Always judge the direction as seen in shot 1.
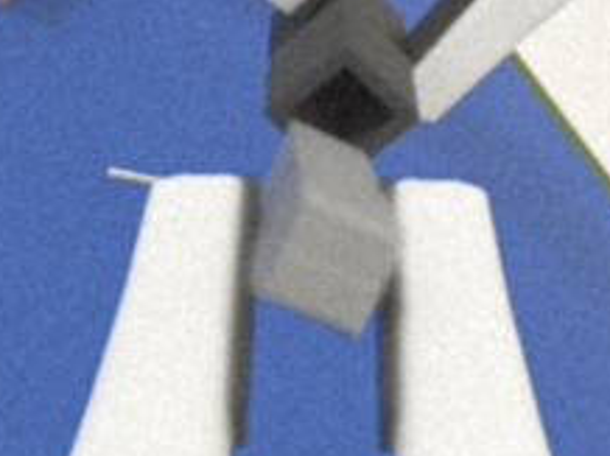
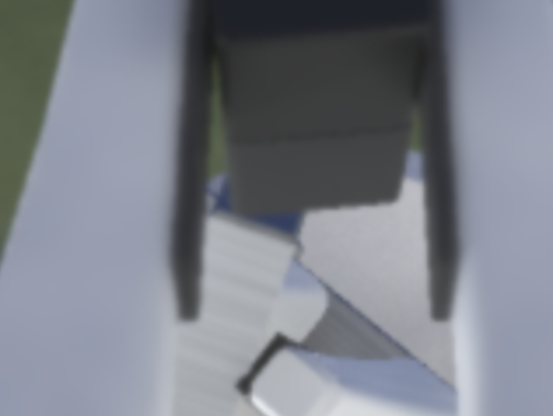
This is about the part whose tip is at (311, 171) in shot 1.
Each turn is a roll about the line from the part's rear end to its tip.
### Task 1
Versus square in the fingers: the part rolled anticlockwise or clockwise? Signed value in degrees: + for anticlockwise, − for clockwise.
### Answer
-24
